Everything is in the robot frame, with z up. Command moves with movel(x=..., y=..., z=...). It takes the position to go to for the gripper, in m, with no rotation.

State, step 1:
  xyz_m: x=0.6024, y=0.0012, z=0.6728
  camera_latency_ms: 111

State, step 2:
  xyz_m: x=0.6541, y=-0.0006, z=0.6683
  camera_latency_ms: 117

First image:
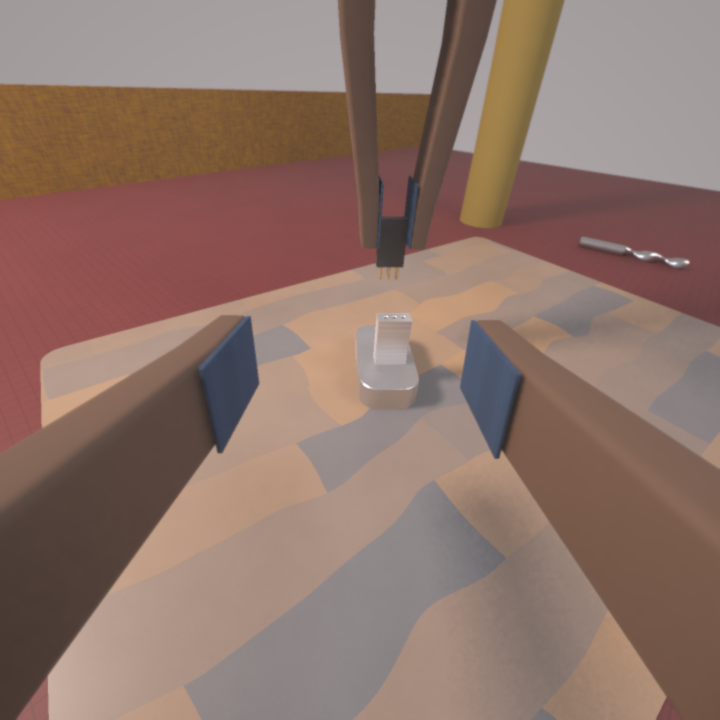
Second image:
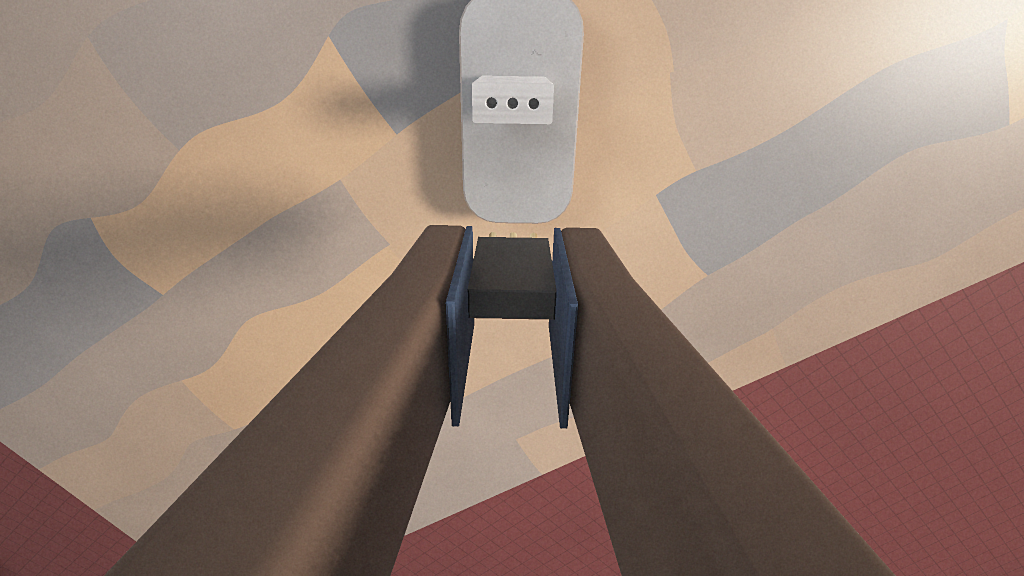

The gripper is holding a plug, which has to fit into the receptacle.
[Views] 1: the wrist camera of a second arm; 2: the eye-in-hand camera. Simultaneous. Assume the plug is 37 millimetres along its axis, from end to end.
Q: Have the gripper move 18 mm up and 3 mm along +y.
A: movel(x=0.6541, y=0.0024, z=0.6863)
